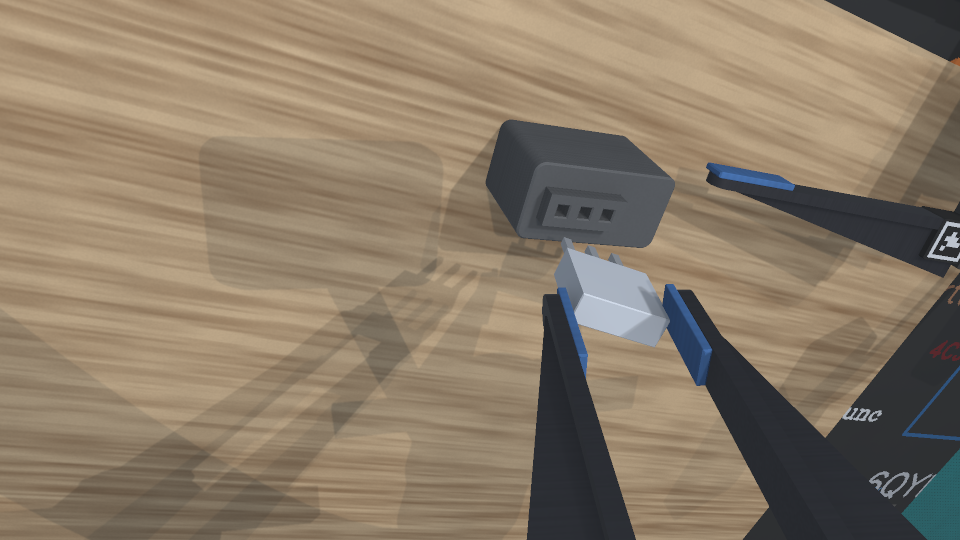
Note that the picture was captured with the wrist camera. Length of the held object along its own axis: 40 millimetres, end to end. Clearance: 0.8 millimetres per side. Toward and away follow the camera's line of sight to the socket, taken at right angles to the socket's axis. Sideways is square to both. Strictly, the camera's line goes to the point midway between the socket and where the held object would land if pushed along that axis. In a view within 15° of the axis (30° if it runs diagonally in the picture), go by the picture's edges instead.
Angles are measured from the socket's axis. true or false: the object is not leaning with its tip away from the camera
false
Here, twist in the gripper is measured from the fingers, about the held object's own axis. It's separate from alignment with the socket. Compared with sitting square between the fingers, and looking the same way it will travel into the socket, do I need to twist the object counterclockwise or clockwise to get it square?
counterclockwise
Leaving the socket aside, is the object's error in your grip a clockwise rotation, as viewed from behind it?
Yes
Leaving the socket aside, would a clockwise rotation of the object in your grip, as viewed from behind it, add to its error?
Yes
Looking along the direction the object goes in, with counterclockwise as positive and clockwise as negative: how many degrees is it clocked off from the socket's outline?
-7°
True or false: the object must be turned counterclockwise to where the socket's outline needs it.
True
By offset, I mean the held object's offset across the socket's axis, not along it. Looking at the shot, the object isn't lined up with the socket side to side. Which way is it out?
Left
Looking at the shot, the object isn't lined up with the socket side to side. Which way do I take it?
Right
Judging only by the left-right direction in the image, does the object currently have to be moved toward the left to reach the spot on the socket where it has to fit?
No
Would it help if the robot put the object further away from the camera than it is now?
No
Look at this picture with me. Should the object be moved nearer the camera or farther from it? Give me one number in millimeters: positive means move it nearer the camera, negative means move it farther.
+1.4 mm
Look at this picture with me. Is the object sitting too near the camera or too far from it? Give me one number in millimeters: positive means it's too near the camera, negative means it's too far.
-1.4 mm
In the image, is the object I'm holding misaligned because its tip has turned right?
Yes
